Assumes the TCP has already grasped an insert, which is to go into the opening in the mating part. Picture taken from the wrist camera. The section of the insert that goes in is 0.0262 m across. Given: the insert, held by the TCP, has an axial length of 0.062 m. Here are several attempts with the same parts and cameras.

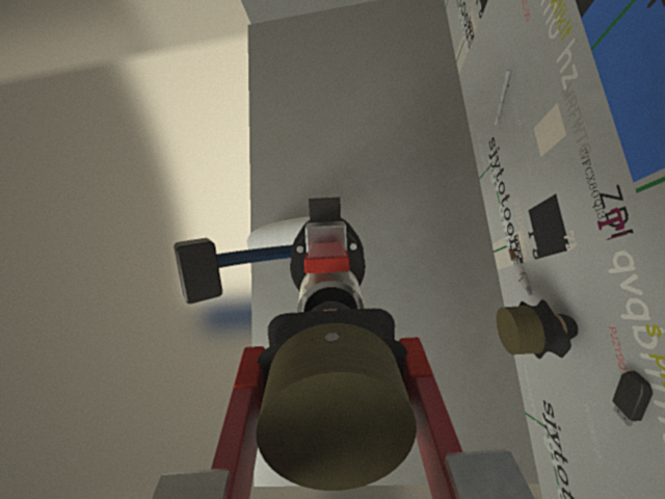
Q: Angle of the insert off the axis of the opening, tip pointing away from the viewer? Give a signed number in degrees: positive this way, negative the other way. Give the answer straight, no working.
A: 0

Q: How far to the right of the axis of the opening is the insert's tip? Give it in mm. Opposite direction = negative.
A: -0.1

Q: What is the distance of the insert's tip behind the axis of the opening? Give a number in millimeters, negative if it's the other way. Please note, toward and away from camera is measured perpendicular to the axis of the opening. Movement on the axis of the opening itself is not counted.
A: -0.3
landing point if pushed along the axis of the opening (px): (330, 311)
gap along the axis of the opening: 7.8 mm

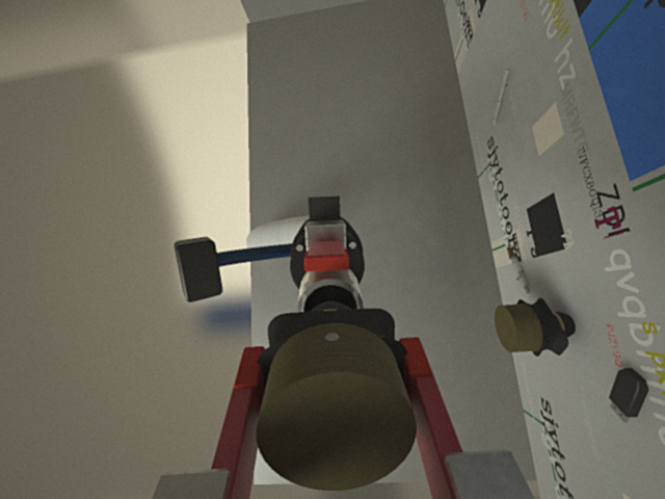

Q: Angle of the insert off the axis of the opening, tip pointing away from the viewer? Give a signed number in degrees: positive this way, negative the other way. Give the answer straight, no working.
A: 0

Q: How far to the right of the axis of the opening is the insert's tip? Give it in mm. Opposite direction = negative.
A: 0.0

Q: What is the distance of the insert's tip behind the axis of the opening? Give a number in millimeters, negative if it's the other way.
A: 0.0
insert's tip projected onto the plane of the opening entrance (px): (330, 309)
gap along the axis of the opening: 9.5 mm
